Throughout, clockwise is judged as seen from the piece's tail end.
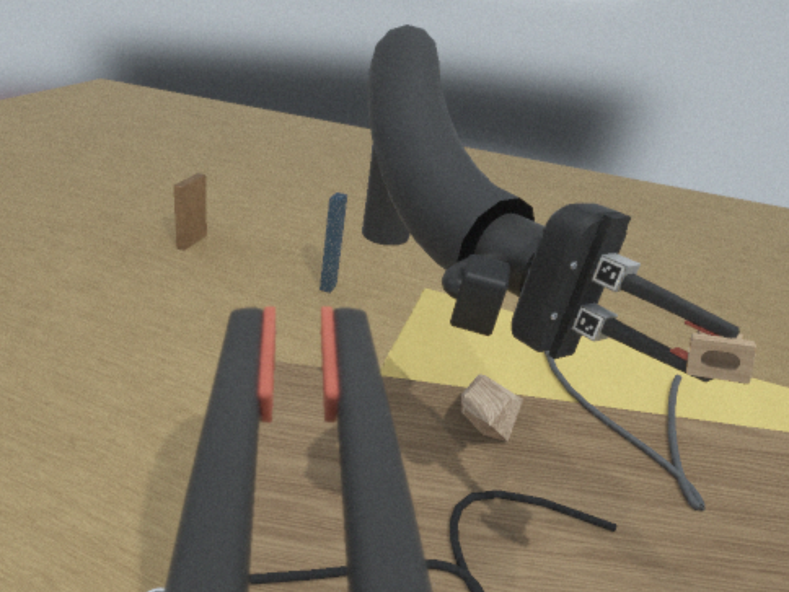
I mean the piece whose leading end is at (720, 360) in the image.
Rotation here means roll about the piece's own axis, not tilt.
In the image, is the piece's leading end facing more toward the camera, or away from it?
Toward

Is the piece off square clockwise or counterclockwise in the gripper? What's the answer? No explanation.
Clockwise
